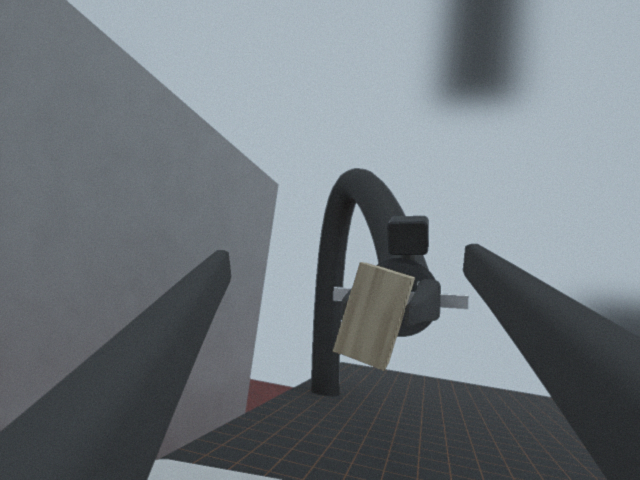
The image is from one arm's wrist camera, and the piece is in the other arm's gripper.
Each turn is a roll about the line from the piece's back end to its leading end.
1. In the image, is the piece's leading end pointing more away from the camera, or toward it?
Toward
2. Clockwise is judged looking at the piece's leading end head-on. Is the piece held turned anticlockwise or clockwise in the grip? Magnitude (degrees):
15° clockwise
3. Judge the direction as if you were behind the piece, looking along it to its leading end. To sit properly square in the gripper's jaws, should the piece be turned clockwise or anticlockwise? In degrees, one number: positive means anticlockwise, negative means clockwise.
-15
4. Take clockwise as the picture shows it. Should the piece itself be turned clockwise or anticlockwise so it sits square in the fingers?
Anticlockwise
